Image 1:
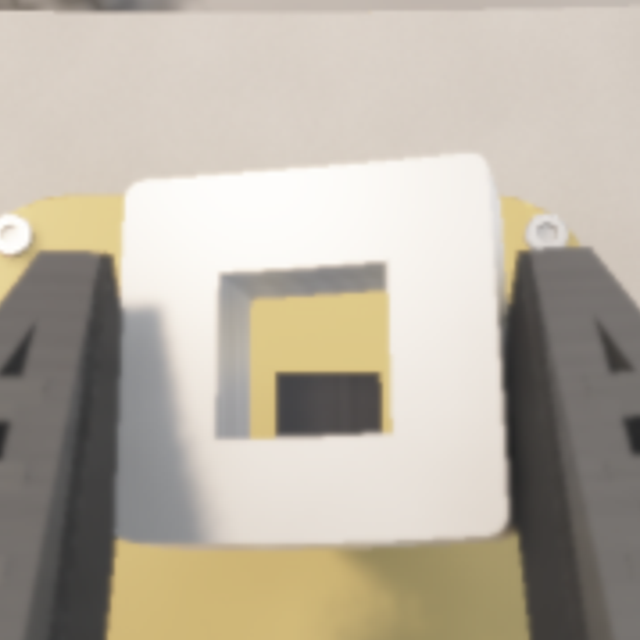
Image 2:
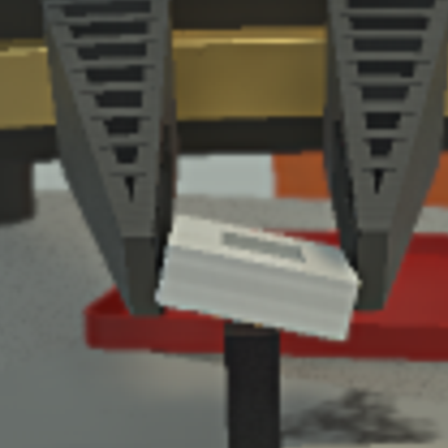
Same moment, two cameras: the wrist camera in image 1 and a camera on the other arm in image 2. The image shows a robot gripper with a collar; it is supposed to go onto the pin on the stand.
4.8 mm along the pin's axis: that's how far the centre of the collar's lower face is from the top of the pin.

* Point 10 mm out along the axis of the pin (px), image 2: (249, 261)
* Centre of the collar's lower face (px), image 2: (250, 301)
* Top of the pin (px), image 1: (328, 423)
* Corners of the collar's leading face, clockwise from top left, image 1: (164, 216), (499, 188), (520, 540), (155, 549)
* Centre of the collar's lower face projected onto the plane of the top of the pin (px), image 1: (329, 385)
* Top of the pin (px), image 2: (251, 328)
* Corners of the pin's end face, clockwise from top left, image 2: (224, 321), (277, 320), (279, 334), (224, 336)
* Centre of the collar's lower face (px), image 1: (330, 372)
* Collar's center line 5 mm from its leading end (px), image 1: (313, 360)
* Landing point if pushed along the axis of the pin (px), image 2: (251, 333)
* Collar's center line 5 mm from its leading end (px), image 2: (257, 268)
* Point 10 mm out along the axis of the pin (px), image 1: (330, 400)
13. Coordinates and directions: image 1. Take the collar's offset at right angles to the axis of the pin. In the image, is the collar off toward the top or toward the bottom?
Top
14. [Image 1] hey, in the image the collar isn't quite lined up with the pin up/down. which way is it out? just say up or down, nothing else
up
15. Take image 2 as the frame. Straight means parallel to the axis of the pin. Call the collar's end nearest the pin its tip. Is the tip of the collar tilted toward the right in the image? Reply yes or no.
no
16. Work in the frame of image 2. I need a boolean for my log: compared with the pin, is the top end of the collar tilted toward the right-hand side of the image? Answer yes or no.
yes
